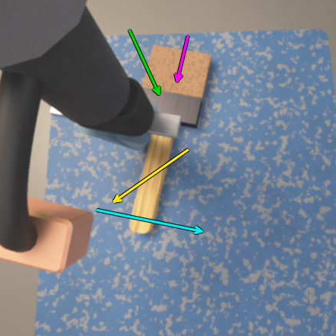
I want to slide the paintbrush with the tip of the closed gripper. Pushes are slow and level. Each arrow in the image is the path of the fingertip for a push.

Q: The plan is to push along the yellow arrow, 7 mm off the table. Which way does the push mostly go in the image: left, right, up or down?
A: left

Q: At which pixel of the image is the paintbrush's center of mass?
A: (167, 116)

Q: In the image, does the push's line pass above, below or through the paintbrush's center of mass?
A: Below it

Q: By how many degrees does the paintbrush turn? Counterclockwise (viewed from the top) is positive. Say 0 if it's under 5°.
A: -20
